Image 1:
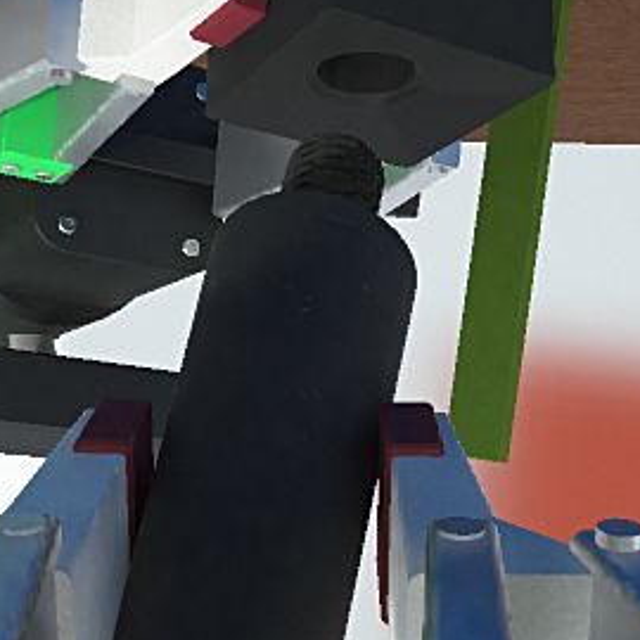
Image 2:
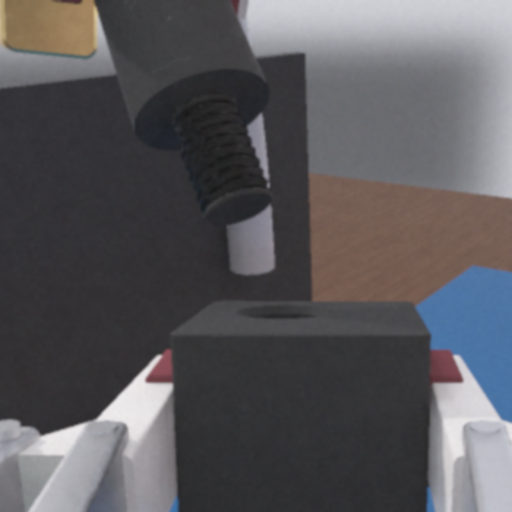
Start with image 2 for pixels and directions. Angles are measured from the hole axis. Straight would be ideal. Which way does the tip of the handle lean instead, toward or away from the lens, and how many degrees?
Toward the lens, 23°
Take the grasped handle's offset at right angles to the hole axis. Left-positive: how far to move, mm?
-8.9 mm
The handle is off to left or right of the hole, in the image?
Left
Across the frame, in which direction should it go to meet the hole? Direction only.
right
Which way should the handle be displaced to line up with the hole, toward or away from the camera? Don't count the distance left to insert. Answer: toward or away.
toward
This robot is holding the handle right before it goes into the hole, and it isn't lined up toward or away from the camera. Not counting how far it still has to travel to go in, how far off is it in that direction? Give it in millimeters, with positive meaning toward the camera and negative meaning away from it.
-7.9 mm
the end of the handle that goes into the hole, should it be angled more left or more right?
left
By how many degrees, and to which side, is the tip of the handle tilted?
19° to the right
